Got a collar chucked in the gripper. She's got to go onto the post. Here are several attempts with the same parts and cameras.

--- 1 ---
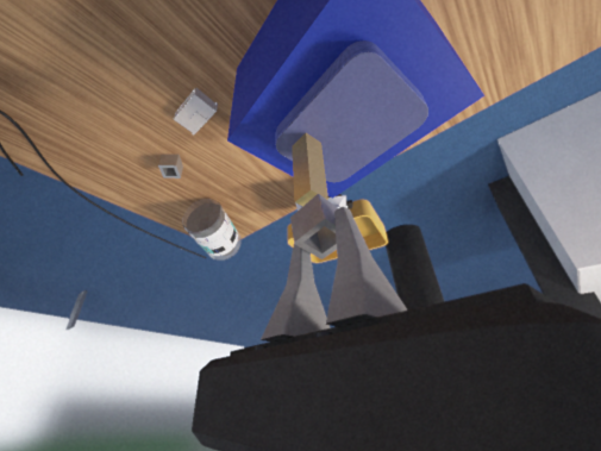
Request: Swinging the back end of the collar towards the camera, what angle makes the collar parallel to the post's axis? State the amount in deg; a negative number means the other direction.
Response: -13
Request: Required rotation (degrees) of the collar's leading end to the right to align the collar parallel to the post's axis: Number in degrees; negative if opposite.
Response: 5
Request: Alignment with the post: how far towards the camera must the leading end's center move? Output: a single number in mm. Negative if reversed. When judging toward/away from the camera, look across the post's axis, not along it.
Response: -0.8
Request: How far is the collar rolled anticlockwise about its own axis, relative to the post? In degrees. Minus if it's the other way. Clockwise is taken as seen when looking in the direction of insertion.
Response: -4
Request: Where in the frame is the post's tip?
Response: (311, 200)
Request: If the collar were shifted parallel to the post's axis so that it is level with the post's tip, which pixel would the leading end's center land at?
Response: (315, 199)
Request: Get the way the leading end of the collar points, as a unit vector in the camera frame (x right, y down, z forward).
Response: [-0.04, -0.72, 0.70]

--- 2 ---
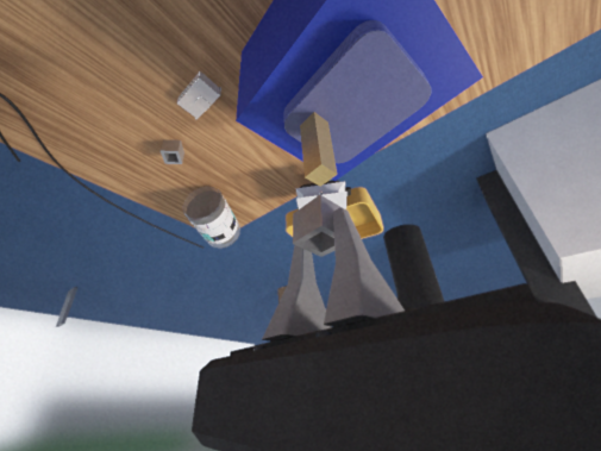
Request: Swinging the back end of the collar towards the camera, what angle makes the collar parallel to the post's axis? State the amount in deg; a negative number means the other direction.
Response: -4
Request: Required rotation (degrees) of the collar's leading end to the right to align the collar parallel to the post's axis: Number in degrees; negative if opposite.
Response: -3
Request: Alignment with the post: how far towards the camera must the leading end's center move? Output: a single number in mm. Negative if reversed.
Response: -2.6
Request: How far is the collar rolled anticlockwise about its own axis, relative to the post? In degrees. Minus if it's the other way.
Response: 1
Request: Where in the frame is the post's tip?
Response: (320, 175)
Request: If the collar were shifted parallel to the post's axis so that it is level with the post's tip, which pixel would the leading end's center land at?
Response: (315, 173)
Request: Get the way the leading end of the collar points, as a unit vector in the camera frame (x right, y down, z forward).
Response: [0.06, -0.84, 0.54]

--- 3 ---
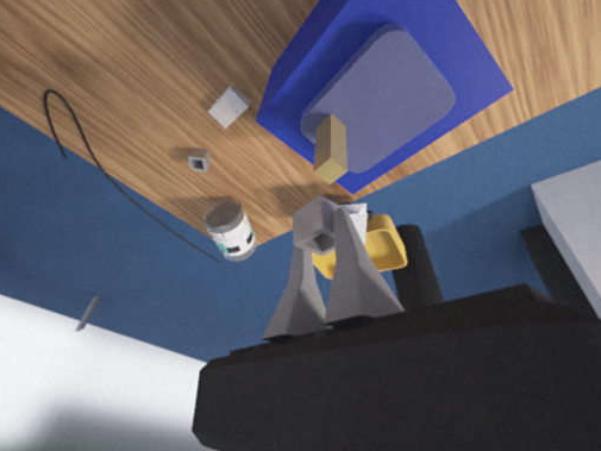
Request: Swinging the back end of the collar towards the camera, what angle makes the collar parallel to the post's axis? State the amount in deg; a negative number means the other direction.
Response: 7
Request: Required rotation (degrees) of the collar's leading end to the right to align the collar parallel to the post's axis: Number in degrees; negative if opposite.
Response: 7
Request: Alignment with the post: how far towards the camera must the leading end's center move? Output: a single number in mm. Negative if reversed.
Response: 5.0
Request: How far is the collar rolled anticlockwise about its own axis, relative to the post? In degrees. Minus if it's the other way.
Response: 0
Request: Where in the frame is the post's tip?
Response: (330, 172)
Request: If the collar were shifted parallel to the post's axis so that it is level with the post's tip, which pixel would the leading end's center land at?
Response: (320, 179)
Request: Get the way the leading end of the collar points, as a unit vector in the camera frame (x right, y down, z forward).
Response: [0.01, -0.86, 0.51]

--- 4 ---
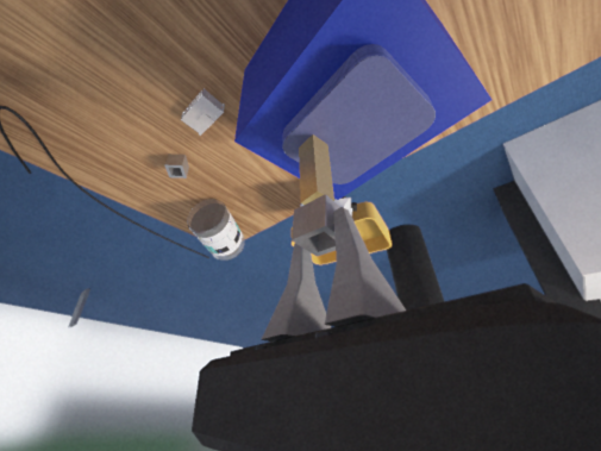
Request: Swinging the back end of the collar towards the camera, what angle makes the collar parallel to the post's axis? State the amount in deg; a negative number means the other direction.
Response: -2
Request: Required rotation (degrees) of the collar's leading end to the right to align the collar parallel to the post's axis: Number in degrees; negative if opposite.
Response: -4
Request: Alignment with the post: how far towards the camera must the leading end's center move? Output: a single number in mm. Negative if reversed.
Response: -4.5
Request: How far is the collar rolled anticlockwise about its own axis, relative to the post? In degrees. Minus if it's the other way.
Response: -8
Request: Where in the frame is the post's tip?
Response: (317, 202)
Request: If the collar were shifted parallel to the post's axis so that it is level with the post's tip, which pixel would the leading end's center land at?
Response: (319, 196)
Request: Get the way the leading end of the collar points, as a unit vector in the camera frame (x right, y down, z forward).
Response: [0.11, -0.84, 0.53]

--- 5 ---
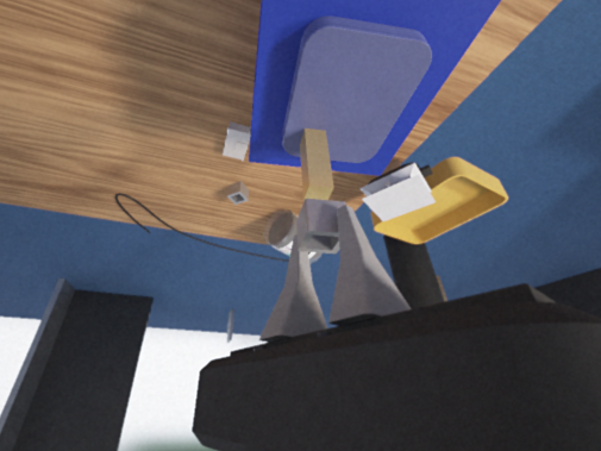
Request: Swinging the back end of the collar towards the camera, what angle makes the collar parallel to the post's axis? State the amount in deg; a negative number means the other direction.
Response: 0
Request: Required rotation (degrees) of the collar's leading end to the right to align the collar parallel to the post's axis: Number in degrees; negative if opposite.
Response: 0
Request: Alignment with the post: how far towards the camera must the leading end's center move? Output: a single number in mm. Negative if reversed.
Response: 0.0
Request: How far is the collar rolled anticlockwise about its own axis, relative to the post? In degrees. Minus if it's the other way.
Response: 0
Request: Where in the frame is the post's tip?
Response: (318, 194)
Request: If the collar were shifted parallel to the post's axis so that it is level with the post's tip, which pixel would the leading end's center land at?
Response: (317, 194)
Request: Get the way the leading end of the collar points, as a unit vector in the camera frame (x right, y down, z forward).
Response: [0.01, -0.86, 0.51]

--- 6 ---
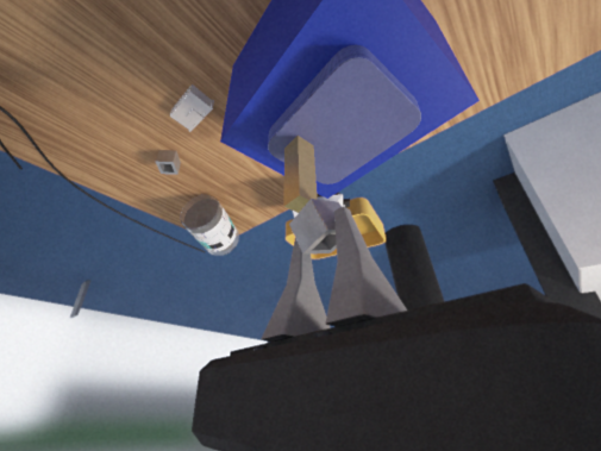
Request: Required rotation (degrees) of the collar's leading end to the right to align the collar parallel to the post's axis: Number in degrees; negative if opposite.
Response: 21
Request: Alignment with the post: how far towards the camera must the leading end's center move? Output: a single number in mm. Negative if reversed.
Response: -3.9
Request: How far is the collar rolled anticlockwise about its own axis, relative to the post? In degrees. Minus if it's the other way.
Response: 6
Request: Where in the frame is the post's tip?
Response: (300, 205)
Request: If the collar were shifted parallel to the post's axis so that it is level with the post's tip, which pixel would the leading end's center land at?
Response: (313, 200)
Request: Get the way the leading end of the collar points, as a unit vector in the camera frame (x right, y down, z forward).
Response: [-0.33, -0.81, 0.48]
